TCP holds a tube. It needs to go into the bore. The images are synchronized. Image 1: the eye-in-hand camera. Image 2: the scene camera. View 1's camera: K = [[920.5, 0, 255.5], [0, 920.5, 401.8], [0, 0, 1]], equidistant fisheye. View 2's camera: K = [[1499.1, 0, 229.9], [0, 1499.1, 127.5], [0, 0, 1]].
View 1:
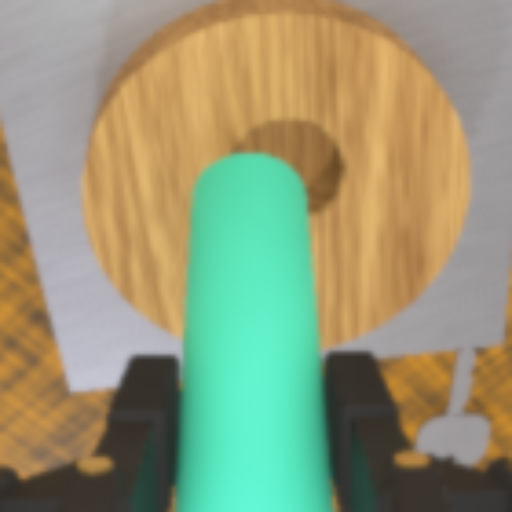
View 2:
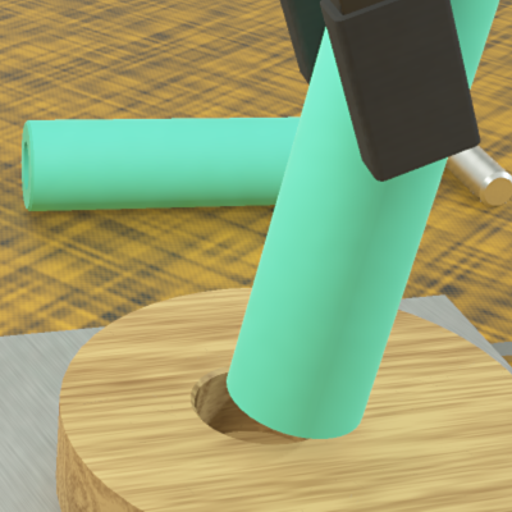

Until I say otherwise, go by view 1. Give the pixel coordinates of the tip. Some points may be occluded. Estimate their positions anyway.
(249, 200)
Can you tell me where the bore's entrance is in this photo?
(287, 173)
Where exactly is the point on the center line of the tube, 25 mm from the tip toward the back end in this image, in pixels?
(250, 268)
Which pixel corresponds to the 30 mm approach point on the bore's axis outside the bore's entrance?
(301, 235)
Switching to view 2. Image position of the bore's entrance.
(263, 402)
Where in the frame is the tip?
(294, 395)
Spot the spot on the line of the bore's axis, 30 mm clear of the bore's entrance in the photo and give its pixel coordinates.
(277, 269)
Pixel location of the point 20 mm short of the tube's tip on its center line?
(321, 308)
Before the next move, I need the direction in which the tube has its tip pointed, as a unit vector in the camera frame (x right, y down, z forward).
[-0.23, 0.89, 0.39]
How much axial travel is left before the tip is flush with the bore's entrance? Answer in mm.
7.5 mm
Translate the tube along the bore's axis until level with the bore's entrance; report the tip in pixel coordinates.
(291, 428)
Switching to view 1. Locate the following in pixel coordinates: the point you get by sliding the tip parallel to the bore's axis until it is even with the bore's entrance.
(247, 185)
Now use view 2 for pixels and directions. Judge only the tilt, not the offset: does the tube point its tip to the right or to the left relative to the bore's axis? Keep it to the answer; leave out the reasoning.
left
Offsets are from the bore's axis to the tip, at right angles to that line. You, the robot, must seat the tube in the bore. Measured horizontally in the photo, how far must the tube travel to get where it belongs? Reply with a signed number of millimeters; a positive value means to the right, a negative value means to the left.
-6.0 mm
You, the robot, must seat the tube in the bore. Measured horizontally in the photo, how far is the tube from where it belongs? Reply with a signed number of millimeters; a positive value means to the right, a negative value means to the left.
+6.0 mm
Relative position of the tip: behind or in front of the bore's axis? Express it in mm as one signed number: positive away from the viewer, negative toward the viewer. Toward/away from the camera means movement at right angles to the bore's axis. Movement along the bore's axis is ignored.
-8.3
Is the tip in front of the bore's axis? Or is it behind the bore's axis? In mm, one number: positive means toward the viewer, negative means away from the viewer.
+8.3
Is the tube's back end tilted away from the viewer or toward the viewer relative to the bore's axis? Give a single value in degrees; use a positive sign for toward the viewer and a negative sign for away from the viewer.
+0.3
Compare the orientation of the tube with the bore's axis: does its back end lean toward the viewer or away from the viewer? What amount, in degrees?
toward, 0.3 deg
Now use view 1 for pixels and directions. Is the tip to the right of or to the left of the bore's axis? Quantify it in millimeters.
left, 10.1 mm
